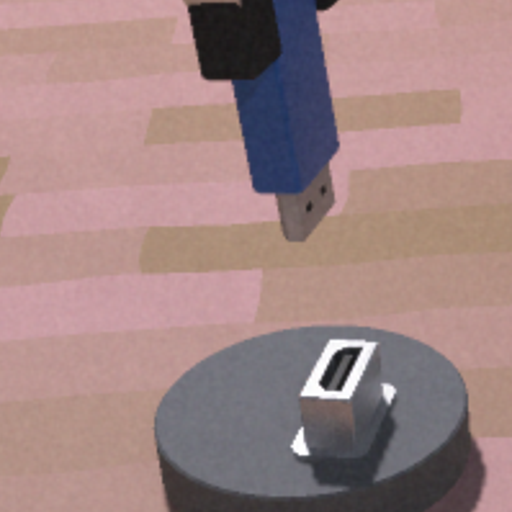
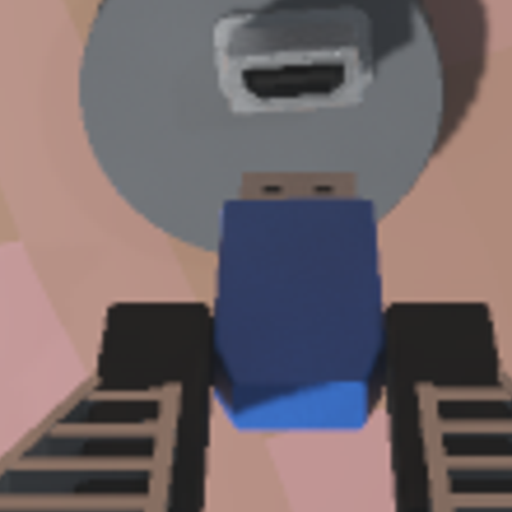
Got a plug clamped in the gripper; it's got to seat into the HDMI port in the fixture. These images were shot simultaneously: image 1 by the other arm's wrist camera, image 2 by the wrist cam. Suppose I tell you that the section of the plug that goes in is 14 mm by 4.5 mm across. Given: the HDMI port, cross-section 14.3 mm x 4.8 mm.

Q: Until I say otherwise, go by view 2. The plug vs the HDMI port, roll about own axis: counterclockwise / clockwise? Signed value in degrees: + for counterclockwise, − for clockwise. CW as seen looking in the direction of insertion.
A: -4

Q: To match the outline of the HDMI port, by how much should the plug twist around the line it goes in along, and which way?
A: Anticlockwise, 4°.

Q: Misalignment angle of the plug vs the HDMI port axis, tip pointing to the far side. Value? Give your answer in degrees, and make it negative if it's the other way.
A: -4

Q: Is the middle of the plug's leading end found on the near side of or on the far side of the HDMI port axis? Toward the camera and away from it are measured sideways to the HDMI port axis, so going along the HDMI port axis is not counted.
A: far side

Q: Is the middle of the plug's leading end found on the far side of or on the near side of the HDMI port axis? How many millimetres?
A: far side, 2.7 mm
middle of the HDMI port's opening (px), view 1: [339, 368]
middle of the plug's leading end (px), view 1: [307, 222]
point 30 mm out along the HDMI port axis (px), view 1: [322, 207]
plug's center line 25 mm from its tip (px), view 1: [280, 75]
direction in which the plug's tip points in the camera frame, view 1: [0.13, 0.89, 0.44]
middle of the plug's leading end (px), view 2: [298, 187]
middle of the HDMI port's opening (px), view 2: [294, 81]
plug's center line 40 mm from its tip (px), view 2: [299, 392]
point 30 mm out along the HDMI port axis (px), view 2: [296, 177]
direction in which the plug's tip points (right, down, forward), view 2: [-0.01, -0.56, 0.83]
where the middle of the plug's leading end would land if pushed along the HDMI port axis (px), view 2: [296, 99]
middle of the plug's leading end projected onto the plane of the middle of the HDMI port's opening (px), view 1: [323, 367]
